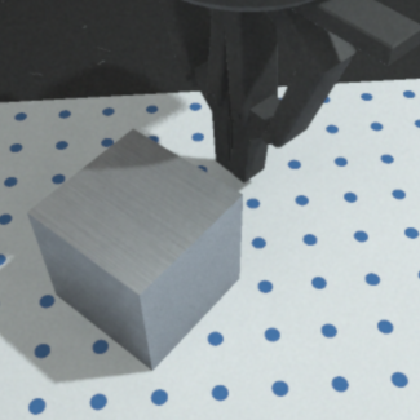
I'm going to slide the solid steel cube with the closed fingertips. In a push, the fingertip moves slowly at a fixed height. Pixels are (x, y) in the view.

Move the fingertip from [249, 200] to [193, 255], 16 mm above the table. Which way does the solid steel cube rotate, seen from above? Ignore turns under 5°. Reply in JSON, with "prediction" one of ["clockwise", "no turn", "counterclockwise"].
{"prediction": "clockwise"}
